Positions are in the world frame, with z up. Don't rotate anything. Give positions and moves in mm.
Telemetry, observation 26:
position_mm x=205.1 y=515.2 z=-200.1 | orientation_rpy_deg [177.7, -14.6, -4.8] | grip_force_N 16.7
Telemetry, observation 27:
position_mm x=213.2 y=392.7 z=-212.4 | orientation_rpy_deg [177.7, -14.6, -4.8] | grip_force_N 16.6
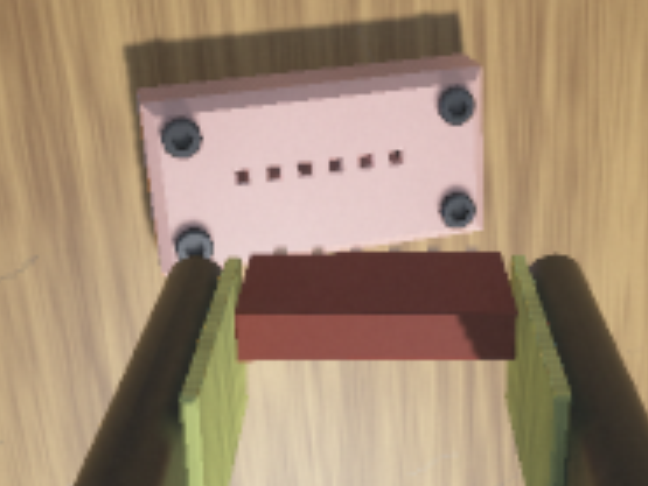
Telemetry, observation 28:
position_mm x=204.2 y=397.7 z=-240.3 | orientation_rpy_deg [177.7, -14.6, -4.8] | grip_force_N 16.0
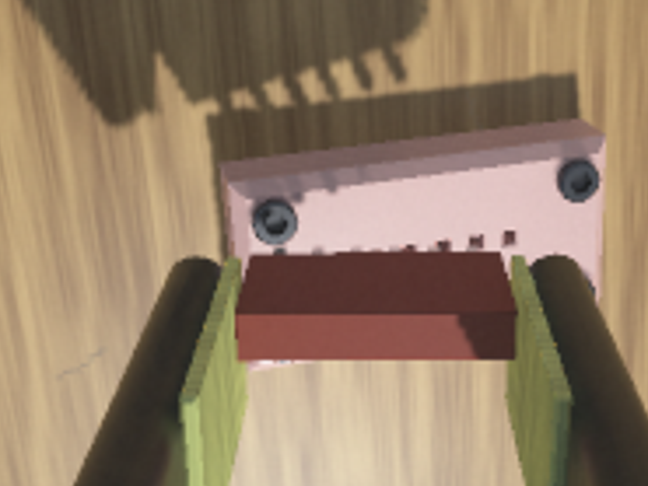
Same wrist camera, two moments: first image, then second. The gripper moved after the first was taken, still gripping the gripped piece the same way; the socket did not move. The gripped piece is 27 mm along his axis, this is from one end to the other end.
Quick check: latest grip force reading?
16.0 N
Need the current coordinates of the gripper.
x=204.2 y=397.7 z=-240.3
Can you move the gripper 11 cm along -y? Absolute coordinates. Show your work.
Now at x=204.2 y=397.7 z=-240.3
Move by x=0.0 y=-110.0 z=0.0
x: 204.2 + 0.0 = 204.2
y: 397.7 - 110.0 = 287.7
z: -240.3 + 0.0 = -240.3
Answer: x=204.2 y=287.7 z=-240.3
